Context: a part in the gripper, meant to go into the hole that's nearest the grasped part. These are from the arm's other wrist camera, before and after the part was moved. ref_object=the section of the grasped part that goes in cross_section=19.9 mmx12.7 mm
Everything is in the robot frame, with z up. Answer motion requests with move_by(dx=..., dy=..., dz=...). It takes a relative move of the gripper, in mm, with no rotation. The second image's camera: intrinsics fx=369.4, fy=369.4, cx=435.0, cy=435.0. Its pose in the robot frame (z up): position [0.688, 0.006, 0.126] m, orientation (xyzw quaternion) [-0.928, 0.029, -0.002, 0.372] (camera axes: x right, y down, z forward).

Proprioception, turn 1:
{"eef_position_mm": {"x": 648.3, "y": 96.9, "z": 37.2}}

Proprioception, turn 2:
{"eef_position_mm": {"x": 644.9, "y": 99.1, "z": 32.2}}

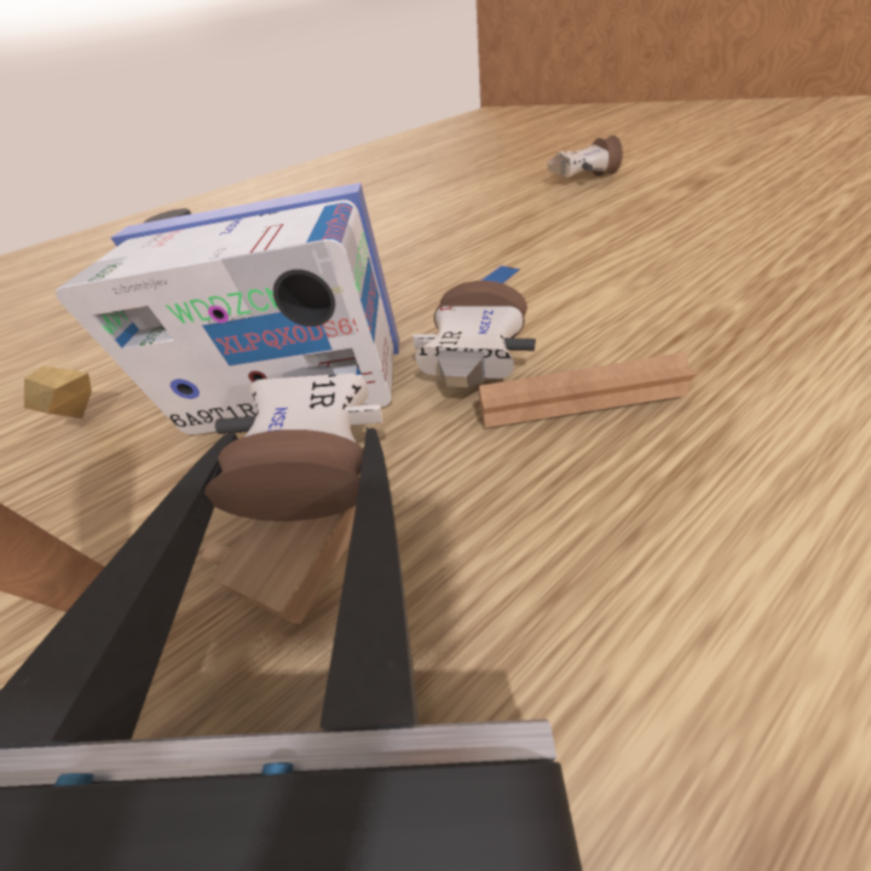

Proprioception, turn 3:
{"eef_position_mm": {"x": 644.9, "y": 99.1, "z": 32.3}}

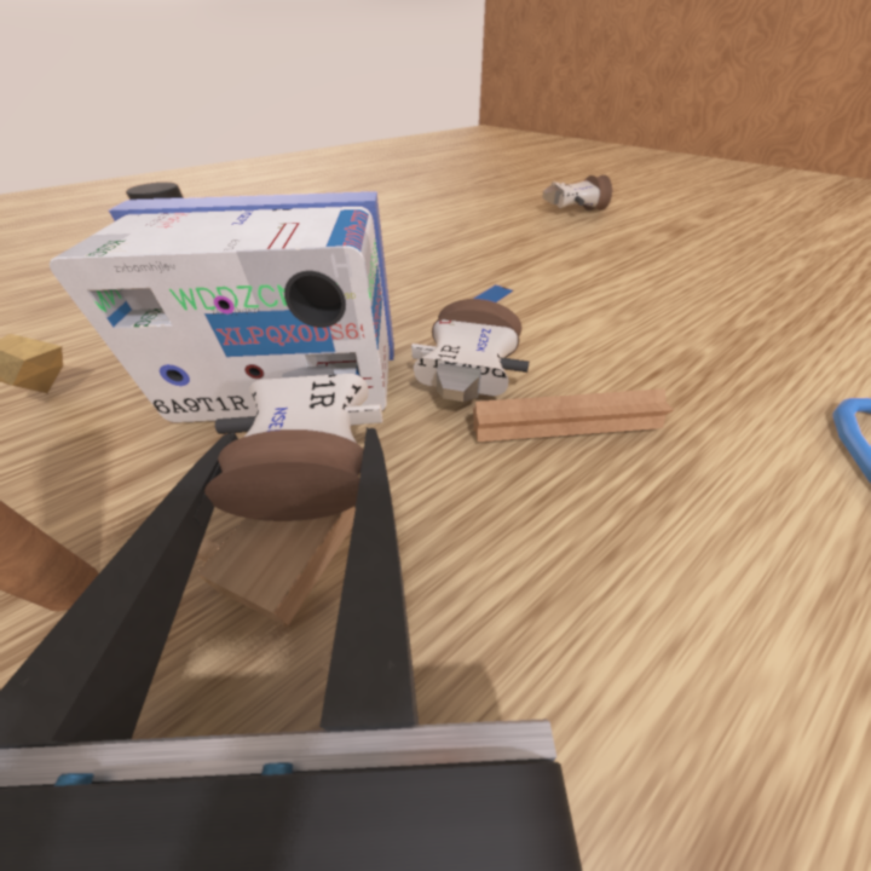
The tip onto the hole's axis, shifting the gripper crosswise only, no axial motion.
move_by(dx=7.3, dy=0.0, dz=-0.3)

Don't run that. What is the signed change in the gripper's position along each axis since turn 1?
{"x": -3.4, "y": 2.2, "z": -4.9}

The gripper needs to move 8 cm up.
move_by(dx=0.0, dy=0.0, dz=80.0)
